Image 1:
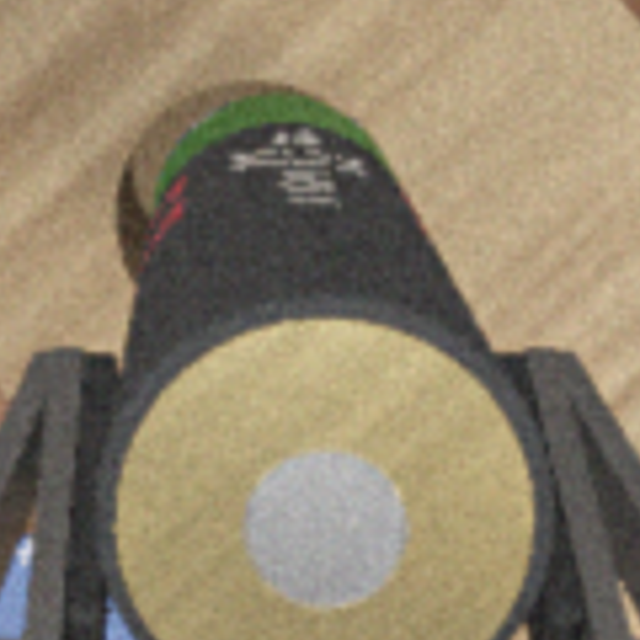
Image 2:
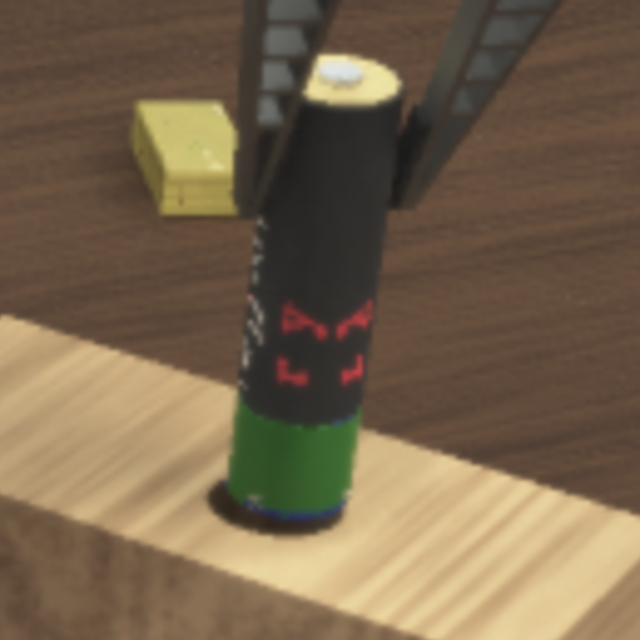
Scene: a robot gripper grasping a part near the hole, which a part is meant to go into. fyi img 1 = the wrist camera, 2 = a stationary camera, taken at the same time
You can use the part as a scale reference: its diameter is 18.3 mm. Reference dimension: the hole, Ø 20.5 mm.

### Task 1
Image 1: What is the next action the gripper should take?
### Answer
Shift the part 0.002 m left. Then guide it straight in.
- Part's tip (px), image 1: x=276, y=215
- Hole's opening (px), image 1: x=251, y=216
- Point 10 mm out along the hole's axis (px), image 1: x=255, y=238
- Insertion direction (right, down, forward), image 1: [0.00, -0.13, 0.99]
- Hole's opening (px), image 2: x=275, y=504
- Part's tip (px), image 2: x=287, y=490
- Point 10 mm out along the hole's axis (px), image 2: x=283, y=443
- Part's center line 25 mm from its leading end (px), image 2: x=307, y=338
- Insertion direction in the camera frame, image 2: [-0.05, 0.86, 0.51]
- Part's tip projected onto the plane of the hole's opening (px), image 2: x=286, y=502
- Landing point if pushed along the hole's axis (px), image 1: x=275, y=211

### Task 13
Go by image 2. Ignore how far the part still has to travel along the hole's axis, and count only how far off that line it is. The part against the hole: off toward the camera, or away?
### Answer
away
